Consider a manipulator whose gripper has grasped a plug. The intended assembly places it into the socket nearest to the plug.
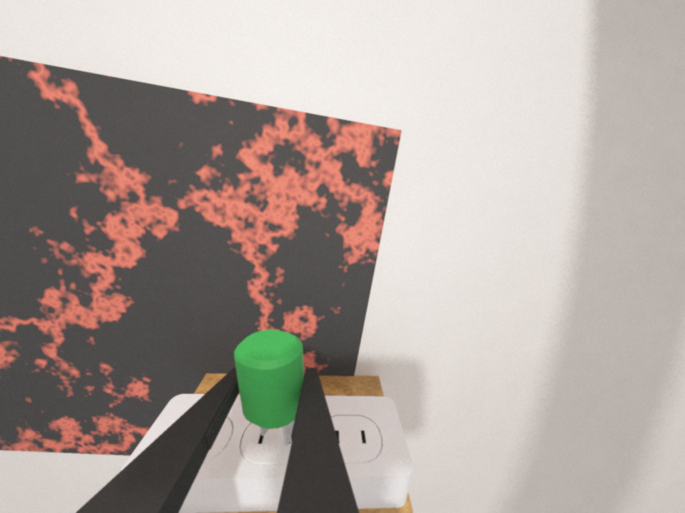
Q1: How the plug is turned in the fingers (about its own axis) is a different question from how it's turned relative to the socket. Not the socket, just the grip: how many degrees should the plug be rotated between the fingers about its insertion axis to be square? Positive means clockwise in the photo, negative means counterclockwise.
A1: -22°

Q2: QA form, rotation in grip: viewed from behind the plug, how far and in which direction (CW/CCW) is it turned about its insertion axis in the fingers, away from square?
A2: 22° CW

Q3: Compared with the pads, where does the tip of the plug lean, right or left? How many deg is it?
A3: 0°

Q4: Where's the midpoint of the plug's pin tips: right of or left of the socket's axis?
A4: right

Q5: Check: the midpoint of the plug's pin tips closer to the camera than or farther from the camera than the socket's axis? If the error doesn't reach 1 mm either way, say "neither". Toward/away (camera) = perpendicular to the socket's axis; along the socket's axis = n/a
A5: closer

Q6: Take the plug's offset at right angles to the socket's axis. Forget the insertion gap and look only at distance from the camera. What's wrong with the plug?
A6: Too close to the camera.

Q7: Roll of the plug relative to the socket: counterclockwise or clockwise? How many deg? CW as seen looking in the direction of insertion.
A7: 26° clockwise

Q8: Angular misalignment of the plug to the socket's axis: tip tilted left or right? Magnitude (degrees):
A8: 5° right

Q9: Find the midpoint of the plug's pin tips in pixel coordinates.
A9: [277, 435]

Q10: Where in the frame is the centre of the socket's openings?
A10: [275, 436]

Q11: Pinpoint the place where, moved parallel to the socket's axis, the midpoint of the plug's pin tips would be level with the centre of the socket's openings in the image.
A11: [277, 440]
